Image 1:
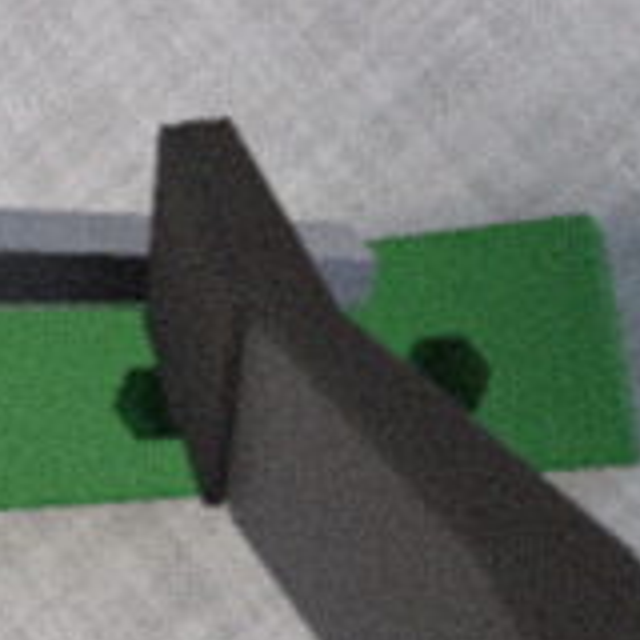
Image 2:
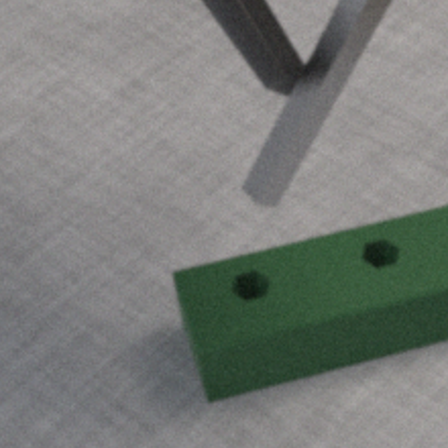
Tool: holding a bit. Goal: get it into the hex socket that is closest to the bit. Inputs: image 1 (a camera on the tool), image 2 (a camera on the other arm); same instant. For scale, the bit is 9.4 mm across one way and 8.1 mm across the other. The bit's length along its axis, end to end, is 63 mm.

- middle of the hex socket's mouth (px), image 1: (445, 375)
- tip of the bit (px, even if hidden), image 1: (341, 267)
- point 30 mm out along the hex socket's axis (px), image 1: (396, 364)
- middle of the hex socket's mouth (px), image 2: (250, 285)
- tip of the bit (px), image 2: (260, 194)
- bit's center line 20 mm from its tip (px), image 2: (302, 116)
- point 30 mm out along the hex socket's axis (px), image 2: (239, 191)
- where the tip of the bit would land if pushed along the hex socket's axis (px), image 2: (271, 310)
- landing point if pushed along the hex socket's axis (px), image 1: (407, 295)
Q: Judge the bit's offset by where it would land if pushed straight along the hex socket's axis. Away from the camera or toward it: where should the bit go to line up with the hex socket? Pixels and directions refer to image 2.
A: Away from it
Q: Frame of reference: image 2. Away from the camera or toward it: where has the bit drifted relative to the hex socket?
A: Toward it
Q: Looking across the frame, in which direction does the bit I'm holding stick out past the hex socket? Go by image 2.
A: To the right.
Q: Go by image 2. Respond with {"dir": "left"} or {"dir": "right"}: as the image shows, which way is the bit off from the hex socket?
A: {"dir": "right"}
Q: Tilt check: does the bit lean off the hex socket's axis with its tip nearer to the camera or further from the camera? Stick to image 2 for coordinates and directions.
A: nearer
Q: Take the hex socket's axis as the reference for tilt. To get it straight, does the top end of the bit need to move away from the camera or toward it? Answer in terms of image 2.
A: Toward
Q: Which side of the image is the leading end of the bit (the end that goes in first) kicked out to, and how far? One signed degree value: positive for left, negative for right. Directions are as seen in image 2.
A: 29°
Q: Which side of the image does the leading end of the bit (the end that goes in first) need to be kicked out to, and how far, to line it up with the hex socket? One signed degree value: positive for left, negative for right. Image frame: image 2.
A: -29°
